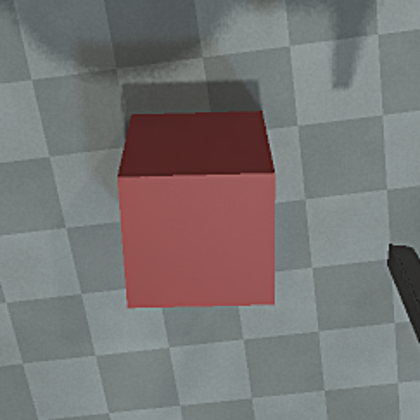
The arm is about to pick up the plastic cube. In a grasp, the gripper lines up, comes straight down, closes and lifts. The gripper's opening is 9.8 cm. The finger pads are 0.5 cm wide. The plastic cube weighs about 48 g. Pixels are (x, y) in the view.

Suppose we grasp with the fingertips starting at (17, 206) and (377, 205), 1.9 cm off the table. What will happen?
It's held firmly, and lifts cleanly.
